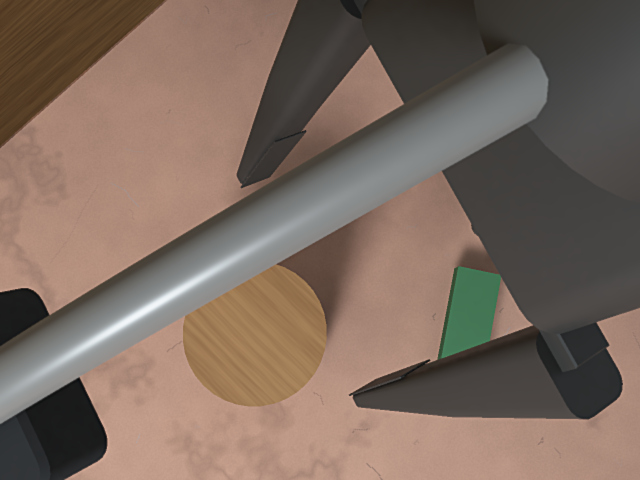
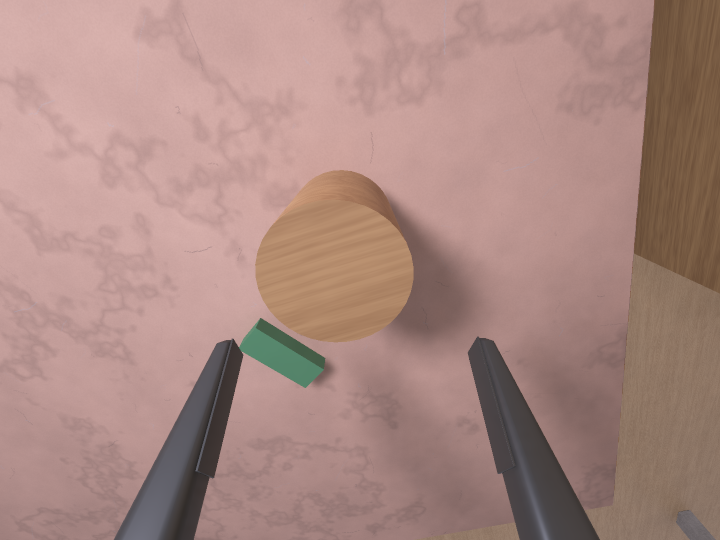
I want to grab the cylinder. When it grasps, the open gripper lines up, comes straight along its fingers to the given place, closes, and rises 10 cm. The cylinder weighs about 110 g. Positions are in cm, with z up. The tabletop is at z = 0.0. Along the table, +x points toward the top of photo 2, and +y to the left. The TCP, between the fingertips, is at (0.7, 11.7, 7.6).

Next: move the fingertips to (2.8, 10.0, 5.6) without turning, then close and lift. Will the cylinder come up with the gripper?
No

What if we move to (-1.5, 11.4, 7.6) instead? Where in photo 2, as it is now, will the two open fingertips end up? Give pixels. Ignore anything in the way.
(254, 389) and (471, 386)

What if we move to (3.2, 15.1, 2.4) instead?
(196, 241) and (379, 241)

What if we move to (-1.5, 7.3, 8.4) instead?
(349, 402) and (576, 400)

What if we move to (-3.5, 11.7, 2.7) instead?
(277, 351) and (433, 350)
